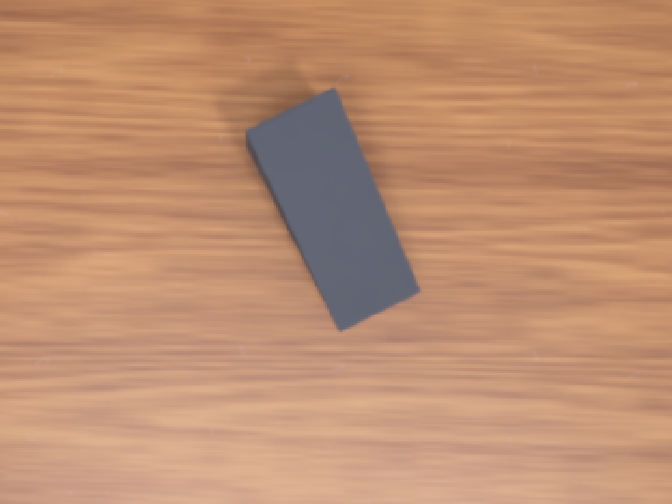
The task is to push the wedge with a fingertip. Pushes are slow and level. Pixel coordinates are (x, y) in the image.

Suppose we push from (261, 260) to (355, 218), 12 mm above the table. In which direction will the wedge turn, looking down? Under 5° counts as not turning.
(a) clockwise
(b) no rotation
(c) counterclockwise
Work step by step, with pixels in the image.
In the image, it goes mostly right.
The center of mass is at (321, 188).
The push's line passes below the center of mass.
Pushing right, below the center of mass, turns it counterclockwise.
Answer: c
